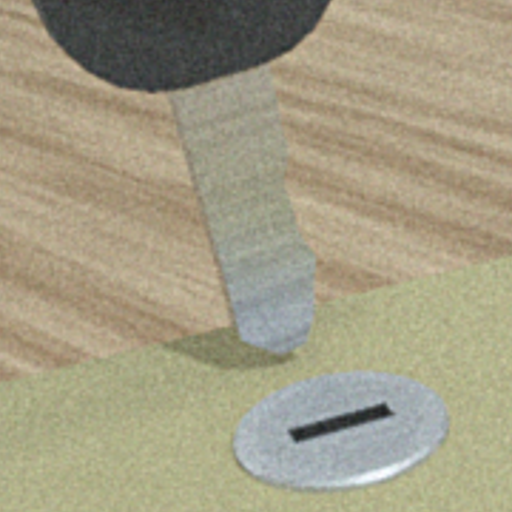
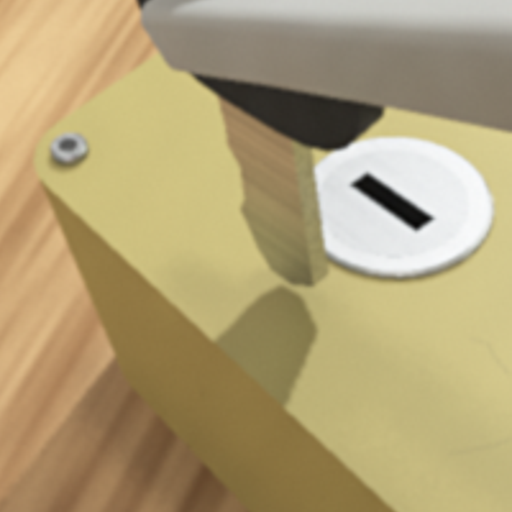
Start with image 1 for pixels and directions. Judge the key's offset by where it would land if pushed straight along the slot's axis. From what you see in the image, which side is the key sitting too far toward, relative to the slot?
The left

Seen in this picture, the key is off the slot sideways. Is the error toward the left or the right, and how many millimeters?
Toward the left, 4 mm

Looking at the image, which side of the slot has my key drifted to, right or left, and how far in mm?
Left, 4 mm

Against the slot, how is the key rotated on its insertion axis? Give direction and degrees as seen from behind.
Anticlockwise 6°

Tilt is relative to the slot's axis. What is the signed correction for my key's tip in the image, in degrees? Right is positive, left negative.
-4°

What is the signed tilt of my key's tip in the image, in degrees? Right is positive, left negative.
4°

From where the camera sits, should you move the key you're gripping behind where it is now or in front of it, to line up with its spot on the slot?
In front

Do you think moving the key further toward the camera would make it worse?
No

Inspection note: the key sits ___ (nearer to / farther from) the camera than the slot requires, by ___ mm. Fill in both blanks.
Farther from, 14 mm

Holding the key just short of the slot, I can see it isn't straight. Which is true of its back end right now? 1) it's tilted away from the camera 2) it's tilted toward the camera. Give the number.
2

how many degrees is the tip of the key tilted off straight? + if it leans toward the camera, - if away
-2°
